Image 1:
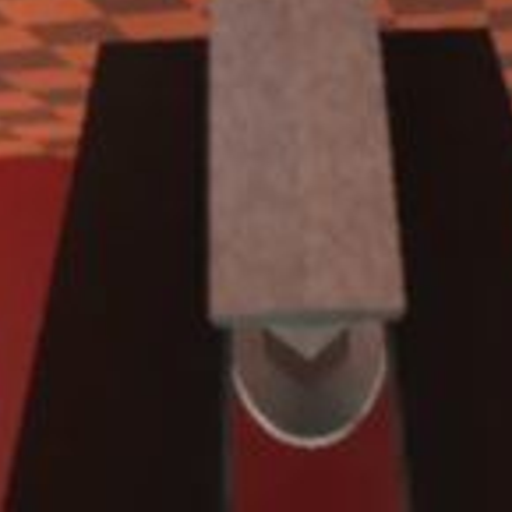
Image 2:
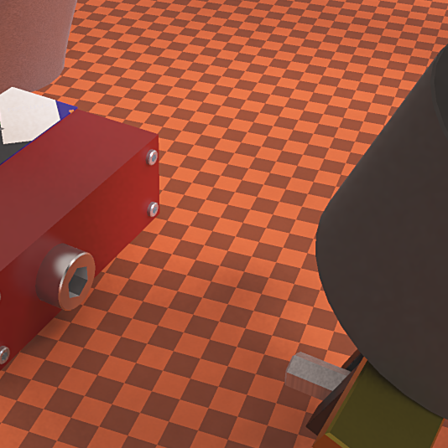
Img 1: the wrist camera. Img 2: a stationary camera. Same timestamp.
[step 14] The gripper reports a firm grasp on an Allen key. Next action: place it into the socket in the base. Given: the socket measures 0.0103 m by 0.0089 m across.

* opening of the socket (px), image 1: (306, 322)
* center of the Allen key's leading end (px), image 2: (291, 367)
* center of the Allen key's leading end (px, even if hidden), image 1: (304, 257)

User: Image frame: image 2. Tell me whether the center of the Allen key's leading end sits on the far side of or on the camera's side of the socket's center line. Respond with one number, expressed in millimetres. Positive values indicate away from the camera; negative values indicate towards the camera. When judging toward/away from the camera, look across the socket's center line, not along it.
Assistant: -0.5
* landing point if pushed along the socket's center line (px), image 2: (77, 280)
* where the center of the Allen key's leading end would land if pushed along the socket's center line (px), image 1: (307, 331)
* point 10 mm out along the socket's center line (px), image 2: (107, 294)
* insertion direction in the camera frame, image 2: [-0.86, -0.31, 0.41]

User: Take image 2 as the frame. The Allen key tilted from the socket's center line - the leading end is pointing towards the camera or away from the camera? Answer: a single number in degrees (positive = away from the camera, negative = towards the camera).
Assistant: 0.0
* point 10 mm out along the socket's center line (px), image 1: (306, 314)
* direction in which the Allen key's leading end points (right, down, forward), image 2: [-0.86, -0.31, 0.41]
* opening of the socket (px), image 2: (78, 282)
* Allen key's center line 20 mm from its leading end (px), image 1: (302, 212)
